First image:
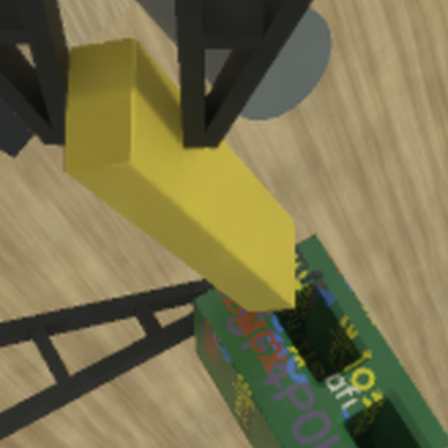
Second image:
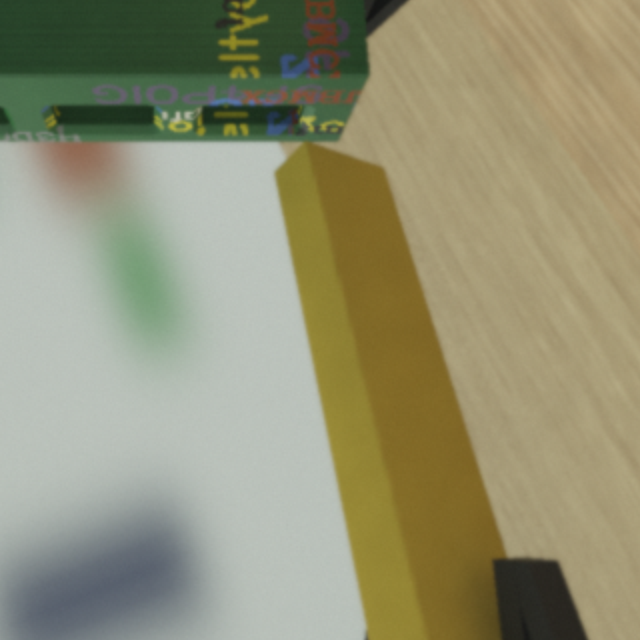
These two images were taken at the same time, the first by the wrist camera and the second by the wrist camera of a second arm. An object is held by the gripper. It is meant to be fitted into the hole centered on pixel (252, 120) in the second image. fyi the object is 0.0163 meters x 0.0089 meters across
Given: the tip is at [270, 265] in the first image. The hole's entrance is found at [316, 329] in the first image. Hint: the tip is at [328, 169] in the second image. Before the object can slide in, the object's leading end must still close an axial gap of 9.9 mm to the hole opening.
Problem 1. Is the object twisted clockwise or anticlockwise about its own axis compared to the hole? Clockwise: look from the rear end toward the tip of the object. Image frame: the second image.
clockwise

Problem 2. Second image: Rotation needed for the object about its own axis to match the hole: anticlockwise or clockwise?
anticlockwise

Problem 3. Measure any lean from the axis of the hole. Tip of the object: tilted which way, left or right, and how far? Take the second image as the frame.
7° to the left

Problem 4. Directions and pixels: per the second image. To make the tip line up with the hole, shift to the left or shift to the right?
left

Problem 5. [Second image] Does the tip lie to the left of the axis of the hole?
no

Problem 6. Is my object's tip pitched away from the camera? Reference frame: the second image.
Yes.

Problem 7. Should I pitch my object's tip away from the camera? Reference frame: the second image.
No.

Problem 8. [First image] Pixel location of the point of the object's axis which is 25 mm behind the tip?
[225, 223]

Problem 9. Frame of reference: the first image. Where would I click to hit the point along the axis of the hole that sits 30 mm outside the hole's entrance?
[332, 269]

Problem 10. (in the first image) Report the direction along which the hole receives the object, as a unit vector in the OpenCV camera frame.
[-0.02, 0.34, 0.94]

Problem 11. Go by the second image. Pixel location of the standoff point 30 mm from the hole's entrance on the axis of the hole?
[258, 298]

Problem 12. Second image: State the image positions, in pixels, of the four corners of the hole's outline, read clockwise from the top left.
[202, 108], [307, 108], [299, 131], [200, 131]

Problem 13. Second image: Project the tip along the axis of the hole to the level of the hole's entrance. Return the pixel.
[324, 113]

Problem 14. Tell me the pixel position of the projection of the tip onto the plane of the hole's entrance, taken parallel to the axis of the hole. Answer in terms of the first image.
[268, 285]
